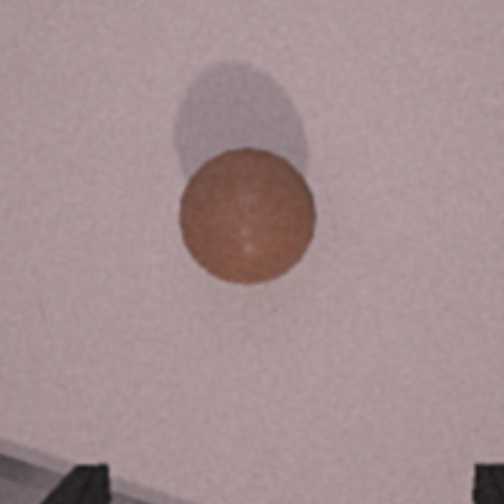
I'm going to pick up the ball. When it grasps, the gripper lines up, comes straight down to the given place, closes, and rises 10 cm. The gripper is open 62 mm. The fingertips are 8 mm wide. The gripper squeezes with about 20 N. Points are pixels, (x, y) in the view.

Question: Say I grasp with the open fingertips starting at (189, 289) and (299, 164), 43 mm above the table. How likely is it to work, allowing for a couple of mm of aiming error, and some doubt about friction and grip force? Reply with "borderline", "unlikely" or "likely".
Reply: unlikely
